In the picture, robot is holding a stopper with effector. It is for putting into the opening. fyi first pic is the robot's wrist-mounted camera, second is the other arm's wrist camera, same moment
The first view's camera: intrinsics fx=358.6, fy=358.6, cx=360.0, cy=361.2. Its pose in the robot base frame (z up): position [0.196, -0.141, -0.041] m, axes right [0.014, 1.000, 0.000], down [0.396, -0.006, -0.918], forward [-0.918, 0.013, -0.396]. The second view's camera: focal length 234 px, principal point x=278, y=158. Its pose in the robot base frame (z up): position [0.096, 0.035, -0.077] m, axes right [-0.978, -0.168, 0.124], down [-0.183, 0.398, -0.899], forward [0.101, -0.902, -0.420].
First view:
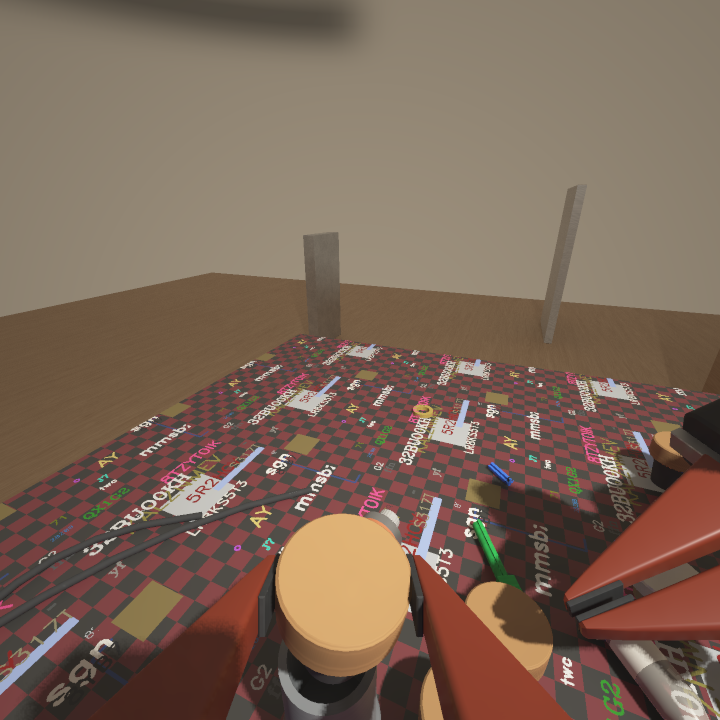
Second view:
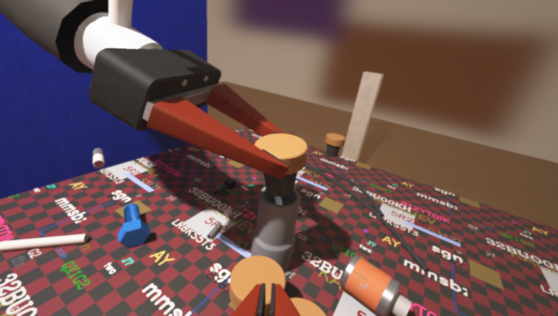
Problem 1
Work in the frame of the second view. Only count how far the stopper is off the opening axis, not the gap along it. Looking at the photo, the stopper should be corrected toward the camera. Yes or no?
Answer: No
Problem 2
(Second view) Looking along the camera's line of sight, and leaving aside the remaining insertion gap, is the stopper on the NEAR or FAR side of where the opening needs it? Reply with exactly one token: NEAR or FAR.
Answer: NEAR
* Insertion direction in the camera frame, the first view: [0.00, 0.92, 0.40]
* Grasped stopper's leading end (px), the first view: x=333, y=641
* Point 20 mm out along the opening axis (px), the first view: x=326, y=619
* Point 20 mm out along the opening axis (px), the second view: x=283, y=176
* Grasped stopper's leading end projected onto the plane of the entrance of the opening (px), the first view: x=334, y=656
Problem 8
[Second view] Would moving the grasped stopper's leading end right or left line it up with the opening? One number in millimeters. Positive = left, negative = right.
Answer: -1.7
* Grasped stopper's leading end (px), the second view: x=279, y=187
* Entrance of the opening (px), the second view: x=280, y=194
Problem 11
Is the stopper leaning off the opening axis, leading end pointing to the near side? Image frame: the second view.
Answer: No
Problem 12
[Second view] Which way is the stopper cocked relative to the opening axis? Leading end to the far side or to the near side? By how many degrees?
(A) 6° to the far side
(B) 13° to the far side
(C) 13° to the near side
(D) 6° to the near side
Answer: A
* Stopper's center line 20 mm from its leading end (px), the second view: x=280, y=169
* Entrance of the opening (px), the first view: x=328, y=651
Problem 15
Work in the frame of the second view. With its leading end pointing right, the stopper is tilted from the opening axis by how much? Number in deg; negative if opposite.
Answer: 5
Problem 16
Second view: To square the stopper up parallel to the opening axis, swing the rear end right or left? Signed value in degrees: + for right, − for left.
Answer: 5
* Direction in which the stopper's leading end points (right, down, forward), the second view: [-0.03, 0.86, 0.51]
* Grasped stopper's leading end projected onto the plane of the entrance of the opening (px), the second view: x=278, y=196
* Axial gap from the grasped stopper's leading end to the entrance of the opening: 9.4 mm
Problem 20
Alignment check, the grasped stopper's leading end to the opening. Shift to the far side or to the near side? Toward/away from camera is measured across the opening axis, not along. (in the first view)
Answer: Far side
